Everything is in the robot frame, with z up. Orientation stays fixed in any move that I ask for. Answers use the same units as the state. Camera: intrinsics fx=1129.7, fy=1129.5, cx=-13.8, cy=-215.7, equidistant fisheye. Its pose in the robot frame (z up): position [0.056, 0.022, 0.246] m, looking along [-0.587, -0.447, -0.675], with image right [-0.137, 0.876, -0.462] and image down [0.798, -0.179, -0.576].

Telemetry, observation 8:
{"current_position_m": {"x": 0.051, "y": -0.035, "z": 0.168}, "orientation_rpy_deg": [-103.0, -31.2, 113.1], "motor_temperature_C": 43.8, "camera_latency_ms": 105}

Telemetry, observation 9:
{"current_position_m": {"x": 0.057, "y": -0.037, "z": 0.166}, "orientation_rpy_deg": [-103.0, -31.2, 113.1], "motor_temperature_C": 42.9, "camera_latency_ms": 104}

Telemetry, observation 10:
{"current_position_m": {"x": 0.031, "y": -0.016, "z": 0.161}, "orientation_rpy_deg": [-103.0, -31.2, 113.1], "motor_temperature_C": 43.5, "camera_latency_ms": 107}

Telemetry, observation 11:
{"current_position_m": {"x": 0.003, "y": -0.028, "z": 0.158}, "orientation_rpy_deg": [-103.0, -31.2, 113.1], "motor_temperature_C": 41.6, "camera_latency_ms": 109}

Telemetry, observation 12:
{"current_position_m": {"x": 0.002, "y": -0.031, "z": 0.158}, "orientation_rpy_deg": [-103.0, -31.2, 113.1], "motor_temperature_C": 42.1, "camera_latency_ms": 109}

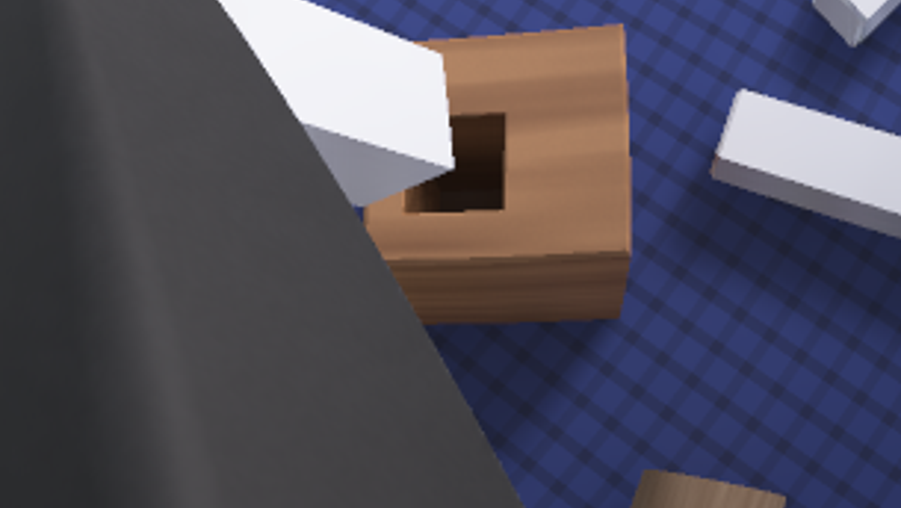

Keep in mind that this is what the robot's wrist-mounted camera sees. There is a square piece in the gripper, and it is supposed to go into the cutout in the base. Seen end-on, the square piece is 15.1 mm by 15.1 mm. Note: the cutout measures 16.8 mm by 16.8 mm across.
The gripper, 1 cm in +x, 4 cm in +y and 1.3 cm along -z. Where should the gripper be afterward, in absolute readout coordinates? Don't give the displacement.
{"x": 0.012, "y": 0.009, "z": 0.145}

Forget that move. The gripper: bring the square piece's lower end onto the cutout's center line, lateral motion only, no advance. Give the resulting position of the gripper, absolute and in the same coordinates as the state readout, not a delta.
{"x": -0.010, "y": -0.030, "z": 0.158}

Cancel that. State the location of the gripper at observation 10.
{"x": 0.031, "y": -0.016, "z": 0.161}
